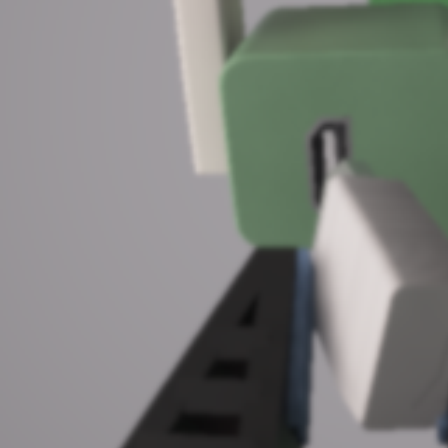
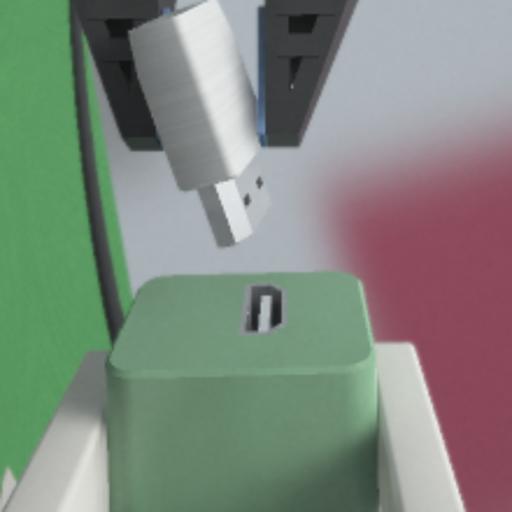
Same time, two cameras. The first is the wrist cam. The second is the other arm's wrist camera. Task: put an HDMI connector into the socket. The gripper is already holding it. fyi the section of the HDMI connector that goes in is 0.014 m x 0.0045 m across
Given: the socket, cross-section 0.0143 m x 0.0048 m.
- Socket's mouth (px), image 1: x=330, y=171
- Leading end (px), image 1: x=337, y=212
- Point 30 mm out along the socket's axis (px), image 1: x=303, y=294
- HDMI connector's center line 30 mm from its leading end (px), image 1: x=413, y=353
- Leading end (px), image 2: x=249, y=222
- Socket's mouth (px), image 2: x=264, y=307
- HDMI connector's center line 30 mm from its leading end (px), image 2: x=177, y=22
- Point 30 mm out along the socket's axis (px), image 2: x=259, y=97
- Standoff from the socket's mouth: 12 mm
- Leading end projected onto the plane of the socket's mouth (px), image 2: x=251, y=307
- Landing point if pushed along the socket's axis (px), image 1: x=344, y=171
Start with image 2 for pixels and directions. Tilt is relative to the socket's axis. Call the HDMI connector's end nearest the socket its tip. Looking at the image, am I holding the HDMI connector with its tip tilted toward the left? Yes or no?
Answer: No
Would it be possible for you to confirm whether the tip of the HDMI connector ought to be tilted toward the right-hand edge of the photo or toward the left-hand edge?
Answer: It ought to be tilted toward the left-hand edge.
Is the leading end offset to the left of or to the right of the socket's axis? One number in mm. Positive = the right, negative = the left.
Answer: -2
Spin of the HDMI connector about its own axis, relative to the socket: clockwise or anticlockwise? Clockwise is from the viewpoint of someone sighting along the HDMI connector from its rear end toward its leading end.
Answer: Clockwise
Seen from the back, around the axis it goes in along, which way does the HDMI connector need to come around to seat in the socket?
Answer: Counterclockwise
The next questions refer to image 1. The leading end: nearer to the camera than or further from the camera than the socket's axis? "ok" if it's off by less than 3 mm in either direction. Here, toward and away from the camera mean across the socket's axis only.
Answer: ok
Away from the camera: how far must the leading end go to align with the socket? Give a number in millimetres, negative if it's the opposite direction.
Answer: 1
